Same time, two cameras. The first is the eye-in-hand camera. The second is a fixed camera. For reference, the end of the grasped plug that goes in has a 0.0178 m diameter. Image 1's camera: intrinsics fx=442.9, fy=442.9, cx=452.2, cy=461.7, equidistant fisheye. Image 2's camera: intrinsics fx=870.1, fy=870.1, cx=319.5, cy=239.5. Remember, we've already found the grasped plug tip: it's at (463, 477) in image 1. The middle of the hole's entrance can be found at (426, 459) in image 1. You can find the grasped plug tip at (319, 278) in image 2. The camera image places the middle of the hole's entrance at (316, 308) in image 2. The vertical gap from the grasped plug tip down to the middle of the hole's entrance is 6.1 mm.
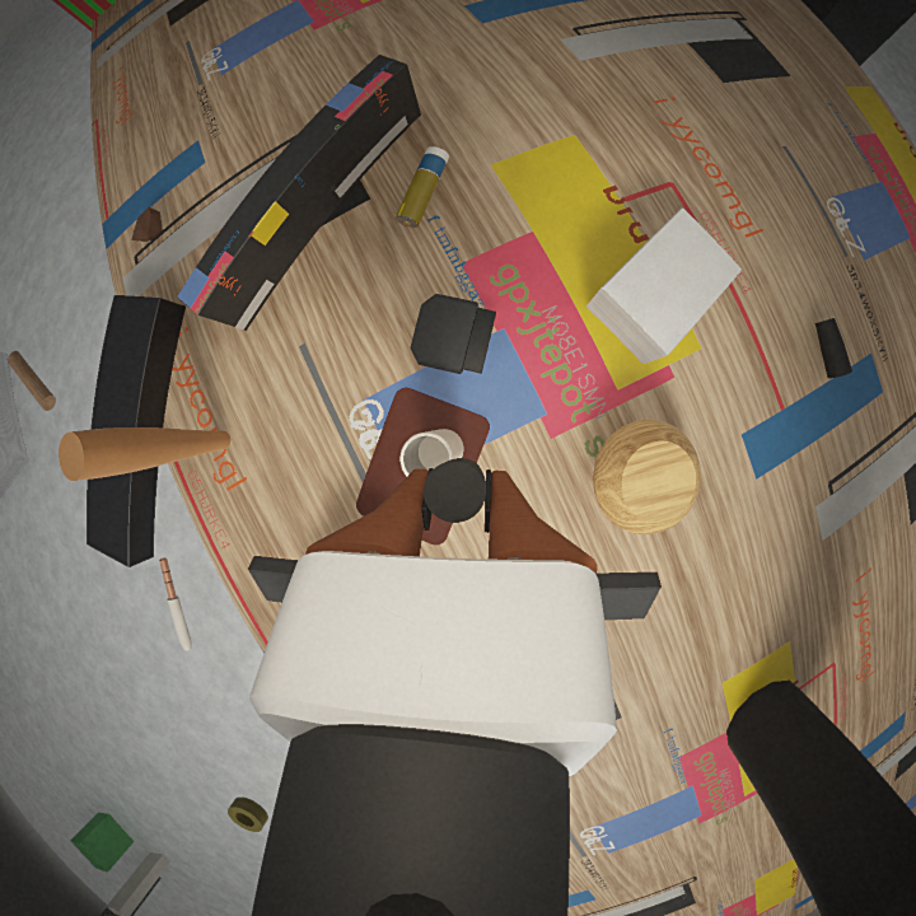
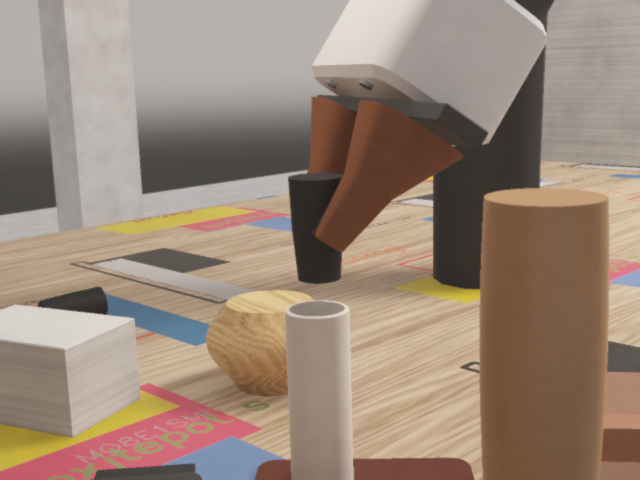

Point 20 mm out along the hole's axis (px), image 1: (417, 464)
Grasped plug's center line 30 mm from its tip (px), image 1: (456, 489)
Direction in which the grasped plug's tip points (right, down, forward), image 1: [0.11, -0.09, 0.99]
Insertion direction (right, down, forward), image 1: [0.09, -0.10, 0.99]
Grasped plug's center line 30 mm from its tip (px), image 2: (316, 192)
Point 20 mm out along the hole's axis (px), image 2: (314, 249)
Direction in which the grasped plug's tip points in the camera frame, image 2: [0.03, 0.98, 0.21]
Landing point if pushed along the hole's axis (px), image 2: (320, 295)
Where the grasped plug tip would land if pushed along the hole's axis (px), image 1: (465, 475)

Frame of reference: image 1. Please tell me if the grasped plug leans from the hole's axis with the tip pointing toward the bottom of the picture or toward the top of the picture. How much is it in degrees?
0°

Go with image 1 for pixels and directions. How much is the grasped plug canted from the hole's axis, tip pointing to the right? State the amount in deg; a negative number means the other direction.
1

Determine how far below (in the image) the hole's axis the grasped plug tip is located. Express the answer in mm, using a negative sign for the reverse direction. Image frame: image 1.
6

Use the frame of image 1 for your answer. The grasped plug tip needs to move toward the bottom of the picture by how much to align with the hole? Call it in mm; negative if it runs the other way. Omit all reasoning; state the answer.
-6

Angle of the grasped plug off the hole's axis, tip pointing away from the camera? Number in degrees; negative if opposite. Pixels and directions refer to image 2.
1

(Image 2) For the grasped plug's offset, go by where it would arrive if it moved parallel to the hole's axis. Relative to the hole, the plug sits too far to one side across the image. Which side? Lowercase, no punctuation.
right

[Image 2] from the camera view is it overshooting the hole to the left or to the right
to the right

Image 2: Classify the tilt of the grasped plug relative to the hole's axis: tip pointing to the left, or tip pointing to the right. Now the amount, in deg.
0°

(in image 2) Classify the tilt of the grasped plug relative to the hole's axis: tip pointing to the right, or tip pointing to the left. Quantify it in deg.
0°
